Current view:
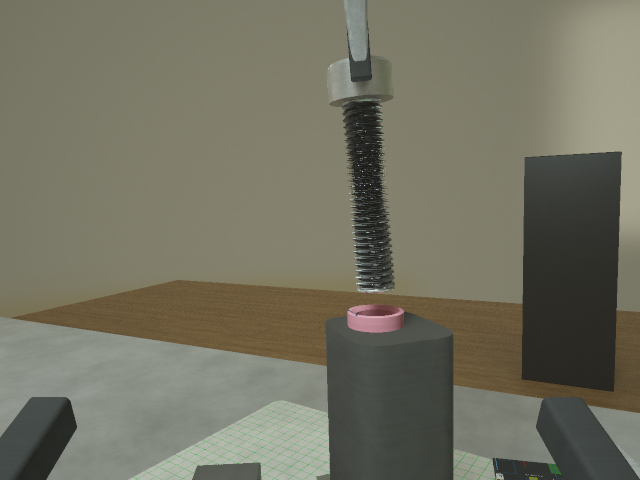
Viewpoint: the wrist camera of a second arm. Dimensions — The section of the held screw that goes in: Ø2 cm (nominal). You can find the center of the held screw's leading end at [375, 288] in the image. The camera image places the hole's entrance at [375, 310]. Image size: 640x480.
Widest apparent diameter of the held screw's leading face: 36 px
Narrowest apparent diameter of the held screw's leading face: 8 px
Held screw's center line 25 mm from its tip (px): [372, 239]
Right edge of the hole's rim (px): [395, 310]
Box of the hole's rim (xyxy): [355, 305, 395, 315]
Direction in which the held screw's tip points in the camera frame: [0.09, 0.99, 0.12]
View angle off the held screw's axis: 78 degrees
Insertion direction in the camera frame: [0.03, 0.99, 0.10]
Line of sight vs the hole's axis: 77 degrees
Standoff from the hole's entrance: 12 mm
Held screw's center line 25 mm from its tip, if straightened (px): [375, 239]
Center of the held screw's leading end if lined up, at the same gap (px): [374, 287]
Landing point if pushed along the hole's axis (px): [376, 312]
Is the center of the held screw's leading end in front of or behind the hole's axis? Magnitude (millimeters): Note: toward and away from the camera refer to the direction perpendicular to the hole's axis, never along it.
Can't tell exactly from this view: probably between 13 mm in front and 3 mm in front. A closer look or another angle would help.
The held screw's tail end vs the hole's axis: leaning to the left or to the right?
Left
